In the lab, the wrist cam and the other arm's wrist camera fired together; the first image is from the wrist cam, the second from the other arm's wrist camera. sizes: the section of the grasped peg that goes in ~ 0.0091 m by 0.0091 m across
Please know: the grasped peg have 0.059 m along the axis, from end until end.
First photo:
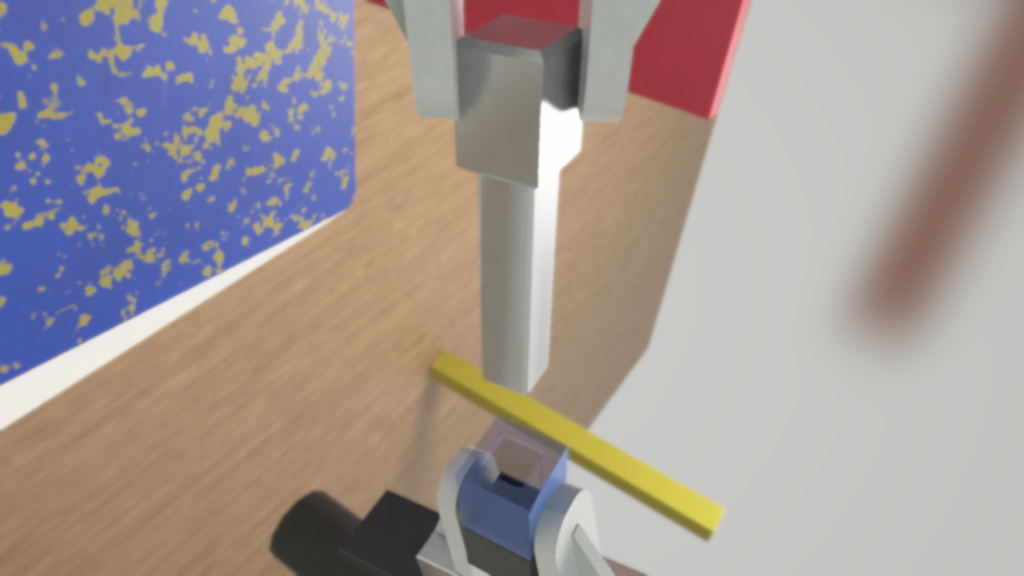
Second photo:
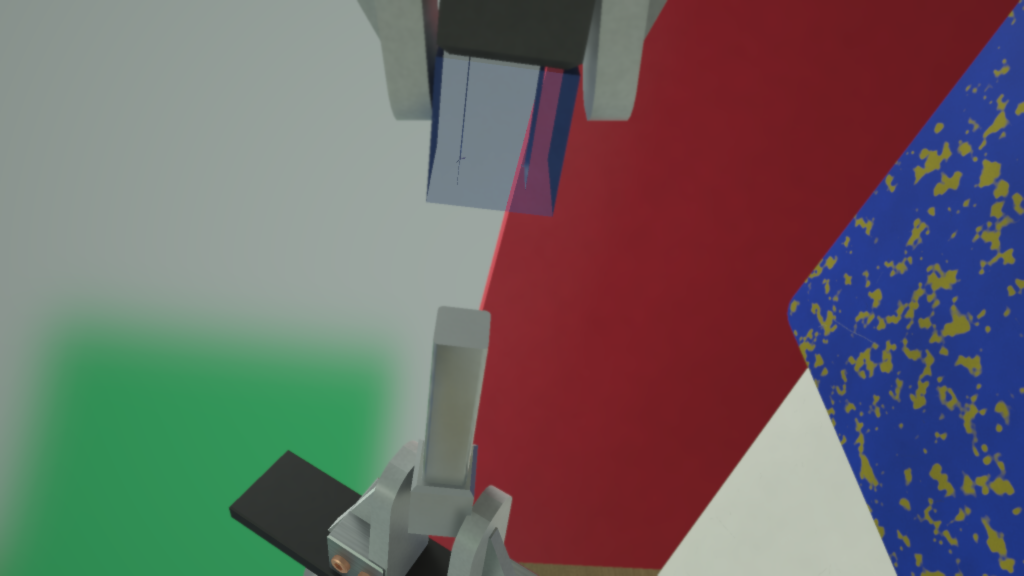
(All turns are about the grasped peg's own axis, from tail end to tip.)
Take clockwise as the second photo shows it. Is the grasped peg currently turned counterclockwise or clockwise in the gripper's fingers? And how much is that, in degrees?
28 deg counterclockwise
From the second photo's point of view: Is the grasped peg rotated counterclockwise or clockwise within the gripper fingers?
counterclockwise
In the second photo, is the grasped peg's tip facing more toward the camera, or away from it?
toward
